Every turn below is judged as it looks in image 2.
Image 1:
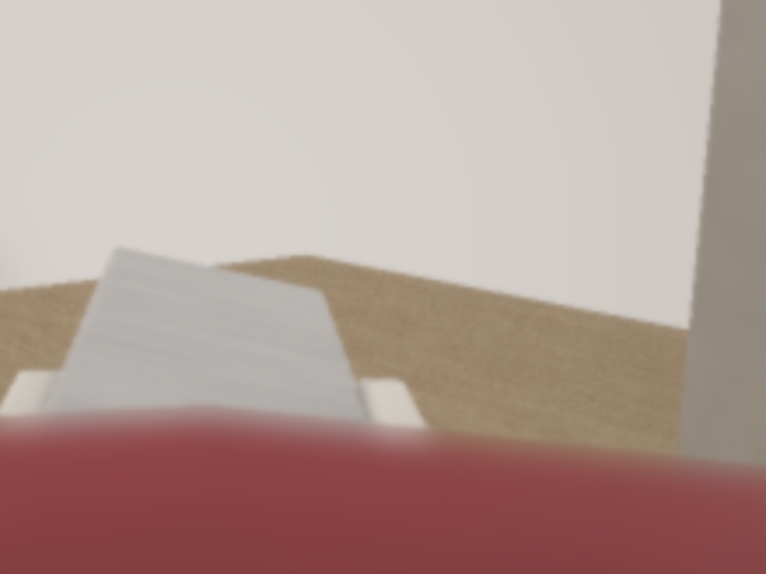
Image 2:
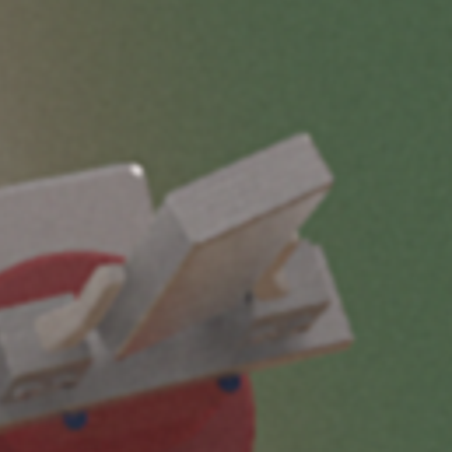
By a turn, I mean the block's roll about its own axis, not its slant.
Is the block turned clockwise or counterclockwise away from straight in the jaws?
Counterclockwise
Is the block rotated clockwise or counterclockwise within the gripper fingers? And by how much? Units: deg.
Counterclockwise, 12°
